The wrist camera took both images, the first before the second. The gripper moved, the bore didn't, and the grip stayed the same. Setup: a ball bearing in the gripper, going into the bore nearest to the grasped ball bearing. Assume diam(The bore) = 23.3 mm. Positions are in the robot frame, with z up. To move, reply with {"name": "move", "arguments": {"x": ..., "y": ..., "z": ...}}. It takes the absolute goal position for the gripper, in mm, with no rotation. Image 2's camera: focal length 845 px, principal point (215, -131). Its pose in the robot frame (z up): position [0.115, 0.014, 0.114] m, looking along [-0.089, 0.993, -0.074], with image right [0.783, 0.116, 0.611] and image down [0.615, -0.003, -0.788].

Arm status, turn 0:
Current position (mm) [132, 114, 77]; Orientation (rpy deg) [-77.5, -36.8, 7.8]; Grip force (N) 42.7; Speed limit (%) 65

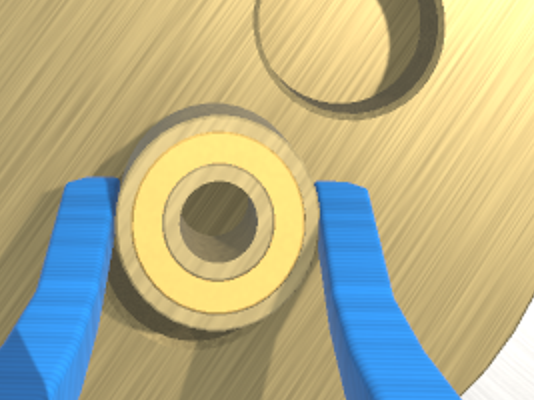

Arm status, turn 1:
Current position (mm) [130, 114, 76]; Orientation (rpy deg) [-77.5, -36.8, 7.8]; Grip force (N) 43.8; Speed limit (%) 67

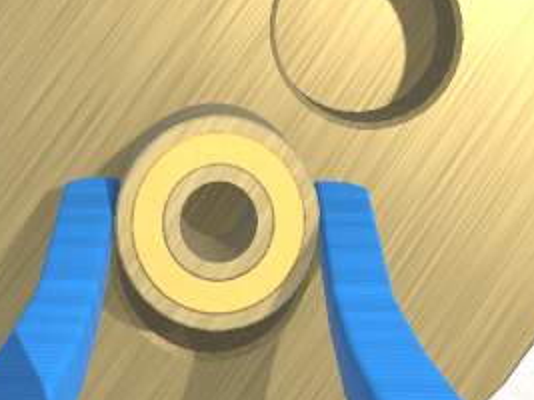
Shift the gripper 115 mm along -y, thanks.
{"name": "move", "arguments": {"x": 130, "y": -1, "z": 76}}
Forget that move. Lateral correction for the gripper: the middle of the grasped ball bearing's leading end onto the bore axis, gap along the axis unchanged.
{"name": "move", "arguments": {"x": 134, "y": 113, "z": 70}}
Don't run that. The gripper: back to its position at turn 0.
{"name": "move", "arguments": {"x": 132, "y": 114, "z": 77}}
